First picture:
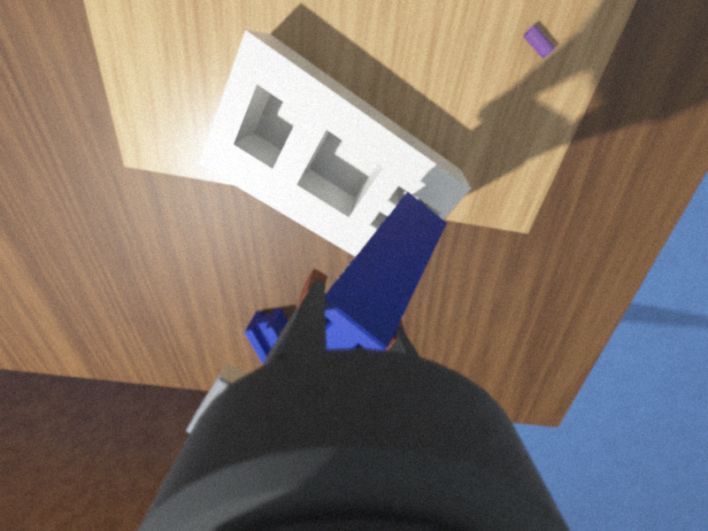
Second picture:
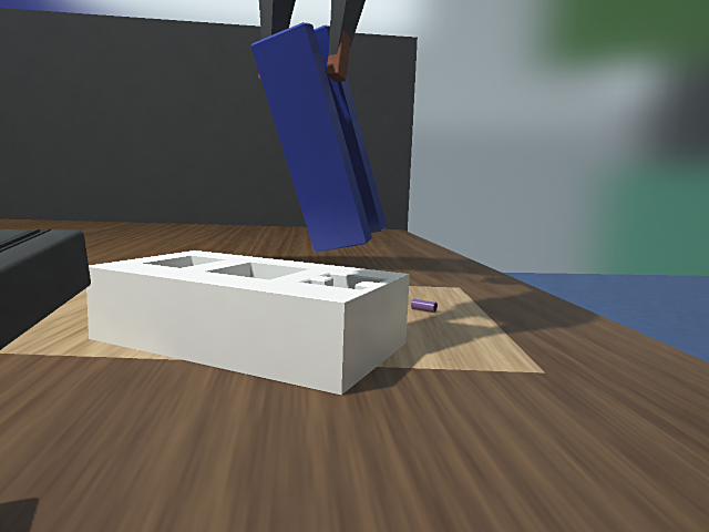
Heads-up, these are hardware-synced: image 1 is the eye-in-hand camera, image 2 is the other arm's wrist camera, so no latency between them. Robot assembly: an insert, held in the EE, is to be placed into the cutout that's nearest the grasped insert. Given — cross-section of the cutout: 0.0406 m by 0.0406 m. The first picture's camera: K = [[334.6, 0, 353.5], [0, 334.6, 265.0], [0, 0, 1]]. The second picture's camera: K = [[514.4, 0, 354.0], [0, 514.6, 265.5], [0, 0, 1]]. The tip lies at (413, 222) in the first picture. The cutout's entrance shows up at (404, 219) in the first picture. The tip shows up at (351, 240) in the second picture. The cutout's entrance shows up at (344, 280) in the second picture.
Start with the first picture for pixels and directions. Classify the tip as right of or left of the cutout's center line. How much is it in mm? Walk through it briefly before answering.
Tip at (413, 222), cutout at (404, 219)
Gap along the axis ≈ 24.6 mm
Pushed straight in, it lands at (411, 209)
Its miss has a component of 7.9 px right
Scale that way ≈ 1.24 px/mm
Offset = 7.9 / 1.24 = 6.4 mm
So: Right, 6.4 mm
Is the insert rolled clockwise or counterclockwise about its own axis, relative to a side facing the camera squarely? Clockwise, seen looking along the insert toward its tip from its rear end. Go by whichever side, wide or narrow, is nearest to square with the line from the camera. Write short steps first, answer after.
Across its tip, its midline runs from (395, 208) to (430, 236)
Square to the camera, that would run from (393, 210) to (432, 234)
So it's rolled about 8° clockwise
So: Clockwise
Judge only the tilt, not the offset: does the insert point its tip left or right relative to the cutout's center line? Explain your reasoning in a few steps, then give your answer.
Tip at (413, 222)
50 mm back along its center line: (390, 257)
If it were straight, that would be at (416, 256)
The difference has a component of 25.9 px left
At about 1.61 px/mm, that's 25.9 / 1.61 = 16.1 mm
Its rear end leans asin(16.1 / 50) = 19° that way, so its tip points right
So: Right
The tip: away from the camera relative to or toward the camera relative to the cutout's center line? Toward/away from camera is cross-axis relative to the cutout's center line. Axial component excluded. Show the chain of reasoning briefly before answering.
The first picture: tip at (413, 222), cutout at (404, 219)
The second picture: tip at (351, 240), cutout at (344, 280)
Let g be the gap along the axis, d the offset away from the first picture's camera, and s the offset to the right in the first picture
s ≈ 6.4 mm
In the first picture it looks 3.0 mm out along the axis: 0.41 g + 0.91 d - 0.03 s = 3.0
In the second picture it looks 25.8 mm out along the axis: 0.98 g - 0.18 d + 0.05 s = 25.8
Solving: g = 24.6 mm, d = -7.6 mm
So: Toward
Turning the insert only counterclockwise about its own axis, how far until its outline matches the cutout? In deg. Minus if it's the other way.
0
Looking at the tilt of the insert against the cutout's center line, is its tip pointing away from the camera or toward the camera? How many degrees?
Toward, 1 degree
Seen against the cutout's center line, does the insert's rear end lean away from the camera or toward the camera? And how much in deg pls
Away, 1 degree
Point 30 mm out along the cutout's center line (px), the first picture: (405, 235)
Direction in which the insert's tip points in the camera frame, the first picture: [0.42, -0.54, 0.73]
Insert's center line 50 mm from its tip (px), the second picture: (329, 162)
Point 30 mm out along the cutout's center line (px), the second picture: (345, 232)
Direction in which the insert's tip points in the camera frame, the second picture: [0.27, 0.93, 0.25]
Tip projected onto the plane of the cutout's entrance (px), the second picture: (350, 278)
